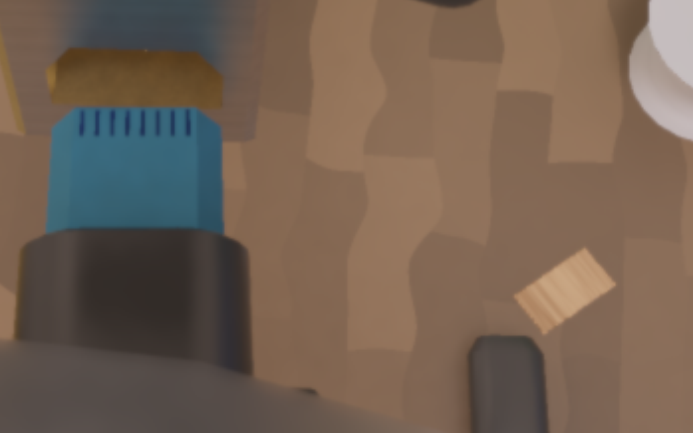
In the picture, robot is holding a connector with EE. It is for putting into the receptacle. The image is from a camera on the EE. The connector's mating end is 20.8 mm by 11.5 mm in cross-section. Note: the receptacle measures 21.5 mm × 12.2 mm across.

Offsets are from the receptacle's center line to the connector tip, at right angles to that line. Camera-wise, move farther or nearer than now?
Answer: Nearer
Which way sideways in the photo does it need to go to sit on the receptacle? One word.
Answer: left
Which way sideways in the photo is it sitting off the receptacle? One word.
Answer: right
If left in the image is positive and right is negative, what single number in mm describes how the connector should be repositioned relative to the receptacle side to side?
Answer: +0.8 mm
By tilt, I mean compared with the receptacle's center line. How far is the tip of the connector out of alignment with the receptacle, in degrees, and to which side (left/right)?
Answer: 3 degrees, left
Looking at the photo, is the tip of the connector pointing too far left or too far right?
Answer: It's pointing too far left.
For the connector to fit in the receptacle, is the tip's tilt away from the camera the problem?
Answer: No
